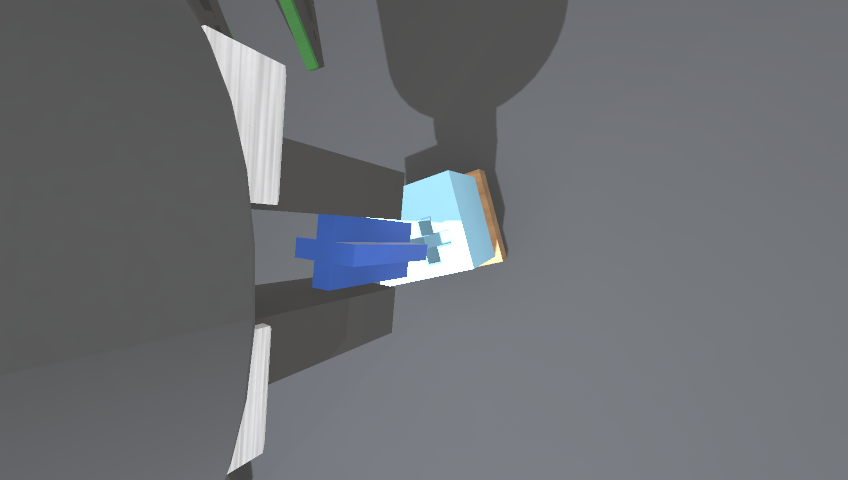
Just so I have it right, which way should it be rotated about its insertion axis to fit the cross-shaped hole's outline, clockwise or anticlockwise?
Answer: Anticlockwise
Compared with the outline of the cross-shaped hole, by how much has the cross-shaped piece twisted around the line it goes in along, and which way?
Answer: Clockwise, 19°.
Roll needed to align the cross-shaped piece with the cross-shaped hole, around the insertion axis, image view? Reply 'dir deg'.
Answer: ccw 19
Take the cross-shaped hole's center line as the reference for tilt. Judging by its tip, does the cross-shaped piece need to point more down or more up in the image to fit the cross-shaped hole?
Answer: up
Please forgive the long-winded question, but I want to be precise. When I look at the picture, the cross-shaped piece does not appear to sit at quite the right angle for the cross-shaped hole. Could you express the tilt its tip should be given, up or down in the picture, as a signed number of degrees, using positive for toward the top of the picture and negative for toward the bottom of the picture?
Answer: +6°
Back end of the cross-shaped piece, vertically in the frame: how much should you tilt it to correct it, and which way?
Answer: 6°, down
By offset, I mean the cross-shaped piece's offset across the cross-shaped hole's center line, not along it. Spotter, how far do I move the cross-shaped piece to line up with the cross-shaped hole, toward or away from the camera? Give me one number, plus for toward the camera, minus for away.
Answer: -3.9 mm
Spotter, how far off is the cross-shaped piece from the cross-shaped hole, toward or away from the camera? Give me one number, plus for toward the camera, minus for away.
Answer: +3.9 mm
